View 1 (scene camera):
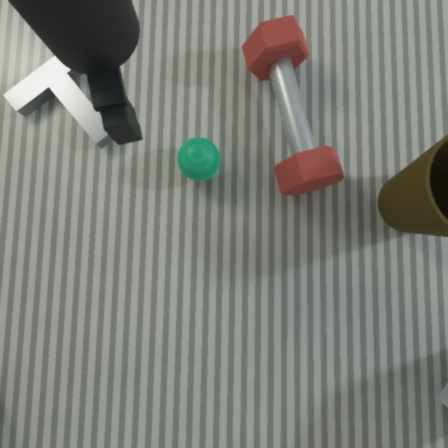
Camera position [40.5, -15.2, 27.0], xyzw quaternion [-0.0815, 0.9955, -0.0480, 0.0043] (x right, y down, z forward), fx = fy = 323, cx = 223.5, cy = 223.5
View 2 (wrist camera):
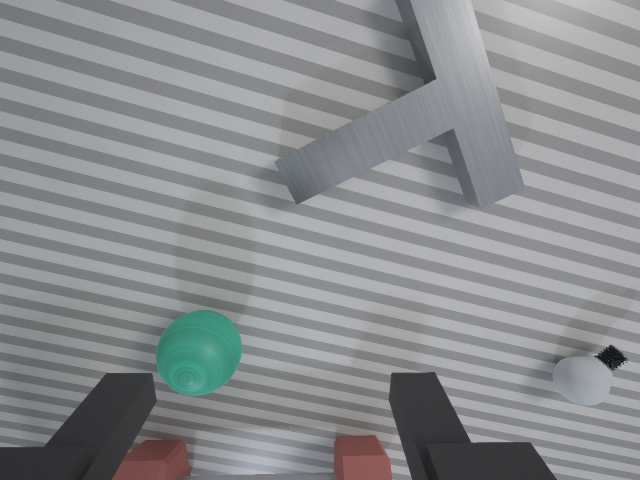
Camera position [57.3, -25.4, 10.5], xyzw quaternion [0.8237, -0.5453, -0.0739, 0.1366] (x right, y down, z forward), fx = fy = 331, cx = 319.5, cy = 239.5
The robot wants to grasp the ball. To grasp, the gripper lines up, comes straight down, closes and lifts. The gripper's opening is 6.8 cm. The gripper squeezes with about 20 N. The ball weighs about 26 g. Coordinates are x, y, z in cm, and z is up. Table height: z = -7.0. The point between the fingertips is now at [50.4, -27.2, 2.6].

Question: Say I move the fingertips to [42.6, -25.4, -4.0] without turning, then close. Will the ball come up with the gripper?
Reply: No

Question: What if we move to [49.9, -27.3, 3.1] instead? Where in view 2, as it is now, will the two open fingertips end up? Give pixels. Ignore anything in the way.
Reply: [149, 413] and [390, 412]

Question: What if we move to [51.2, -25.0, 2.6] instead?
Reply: [83, 338] and [333, 338]

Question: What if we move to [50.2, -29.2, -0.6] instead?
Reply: [242, 346] and [414, 346]

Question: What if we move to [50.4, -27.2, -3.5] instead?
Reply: [214, 289] and [359, 290]
